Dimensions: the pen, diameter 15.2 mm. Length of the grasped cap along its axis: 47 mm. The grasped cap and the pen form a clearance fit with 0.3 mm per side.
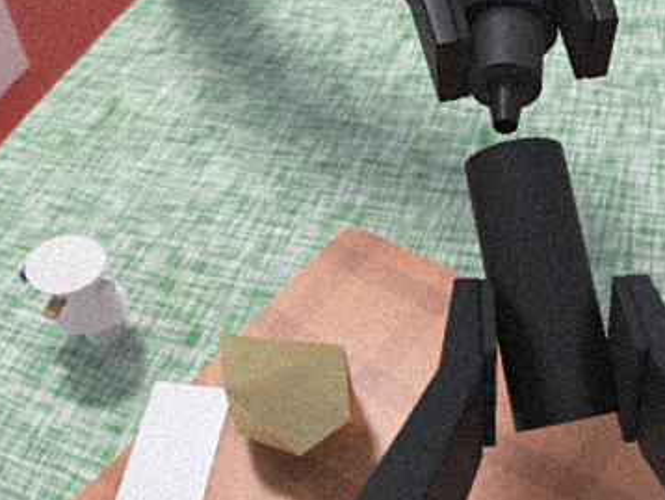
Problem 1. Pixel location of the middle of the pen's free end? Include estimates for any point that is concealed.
[505, 126]
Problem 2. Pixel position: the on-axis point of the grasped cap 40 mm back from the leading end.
[560, 379]
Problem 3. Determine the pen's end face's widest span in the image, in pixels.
25 px
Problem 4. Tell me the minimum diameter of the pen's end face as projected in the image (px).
16 px
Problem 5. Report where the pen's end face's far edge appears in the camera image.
[505, 134]
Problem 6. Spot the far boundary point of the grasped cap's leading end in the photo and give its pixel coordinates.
[509, 171]
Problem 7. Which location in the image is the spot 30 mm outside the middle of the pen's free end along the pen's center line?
[502, 273]
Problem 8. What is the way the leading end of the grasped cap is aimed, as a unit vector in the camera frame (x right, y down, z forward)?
[-0.18, -0.90, 0.40]
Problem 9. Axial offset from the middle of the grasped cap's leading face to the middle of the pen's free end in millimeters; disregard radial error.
6.0 mm
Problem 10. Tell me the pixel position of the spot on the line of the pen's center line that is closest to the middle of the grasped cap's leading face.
[504, 153]
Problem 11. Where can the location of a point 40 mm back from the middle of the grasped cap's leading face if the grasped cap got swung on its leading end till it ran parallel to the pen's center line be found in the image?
[509, 367]
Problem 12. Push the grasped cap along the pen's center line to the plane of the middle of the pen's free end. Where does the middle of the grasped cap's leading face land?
[513, 129]
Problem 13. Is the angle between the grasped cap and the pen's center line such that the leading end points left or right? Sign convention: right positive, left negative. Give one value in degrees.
-12
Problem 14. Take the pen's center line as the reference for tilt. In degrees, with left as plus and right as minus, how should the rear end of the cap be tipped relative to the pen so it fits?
+12°
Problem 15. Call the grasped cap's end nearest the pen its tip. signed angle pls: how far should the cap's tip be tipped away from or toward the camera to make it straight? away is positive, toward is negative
+18°
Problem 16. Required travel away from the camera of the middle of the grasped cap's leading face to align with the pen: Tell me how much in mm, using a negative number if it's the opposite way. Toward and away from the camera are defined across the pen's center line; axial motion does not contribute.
-0.9
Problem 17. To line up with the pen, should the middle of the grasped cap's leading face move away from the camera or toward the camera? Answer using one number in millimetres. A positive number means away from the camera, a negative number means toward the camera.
-0.9
